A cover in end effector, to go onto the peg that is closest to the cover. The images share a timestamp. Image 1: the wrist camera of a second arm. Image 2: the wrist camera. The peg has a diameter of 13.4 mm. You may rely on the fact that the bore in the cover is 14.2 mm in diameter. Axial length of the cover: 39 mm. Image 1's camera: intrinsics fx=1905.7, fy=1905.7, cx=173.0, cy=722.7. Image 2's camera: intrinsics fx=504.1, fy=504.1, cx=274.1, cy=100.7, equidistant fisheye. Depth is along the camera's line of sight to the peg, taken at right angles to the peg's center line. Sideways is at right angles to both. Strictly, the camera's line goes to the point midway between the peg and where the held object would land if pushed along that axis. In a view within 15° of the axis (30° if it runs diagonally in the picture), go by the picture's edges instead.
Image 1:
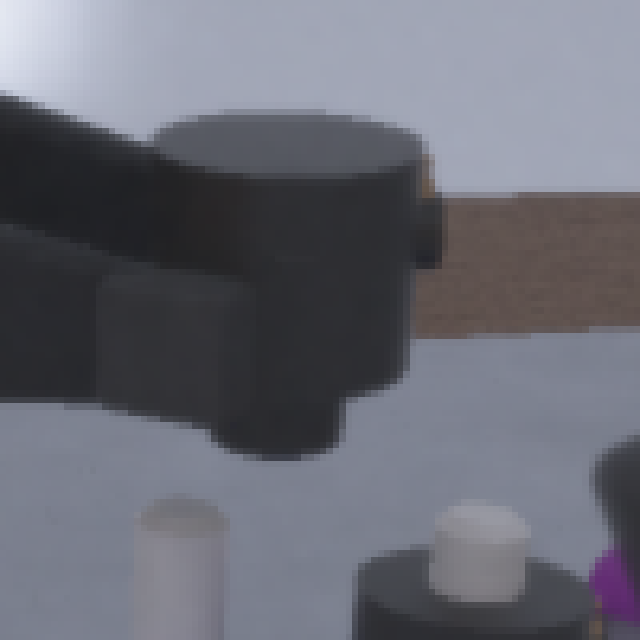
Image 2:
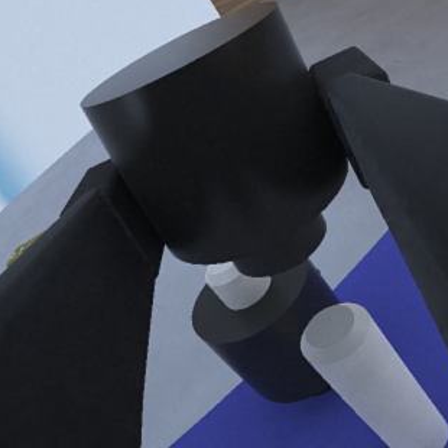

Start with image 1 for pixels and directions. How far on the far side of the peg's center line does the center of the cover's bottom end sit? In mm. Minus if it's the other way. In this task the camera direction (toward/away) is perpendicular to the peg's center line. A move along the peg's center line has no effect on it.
-3.8
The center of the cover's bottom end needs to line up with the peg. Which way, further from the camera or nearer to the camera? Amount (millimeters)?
Further, 3.8 mm
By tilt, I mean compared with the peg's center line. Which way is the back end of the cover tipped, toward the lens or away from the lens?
Toward the lens
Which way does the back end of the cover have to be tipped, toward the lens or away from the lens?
Away from the lens
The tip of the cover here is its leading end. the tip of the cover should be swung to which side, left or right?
left
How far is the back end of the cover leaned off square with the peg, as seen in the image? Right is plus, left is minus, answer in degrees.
-2°
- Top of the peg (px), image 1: (183, 507)
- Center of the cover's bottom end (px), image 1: (275, 435)
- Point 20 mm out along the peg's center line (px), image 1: (190, 365)
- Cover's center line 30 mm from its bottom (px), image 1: (284, 211)
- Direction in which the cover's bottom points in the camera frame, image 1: [-0.01, 0.86, 0.50]
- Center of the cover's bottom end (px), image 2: (280, 243)
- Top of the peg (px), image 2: (329, 326)
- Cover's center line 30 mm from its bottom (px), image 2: (201, 98)
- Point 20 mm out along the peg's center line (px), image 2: (269, 248)
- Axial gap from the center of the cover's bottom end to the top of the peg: 12.0 mm
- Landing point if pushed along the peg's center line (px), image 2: (311, 285)
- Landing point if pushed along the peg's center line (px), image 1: (269, 520)
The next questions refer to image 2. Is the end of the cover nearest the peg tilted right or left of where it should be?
left
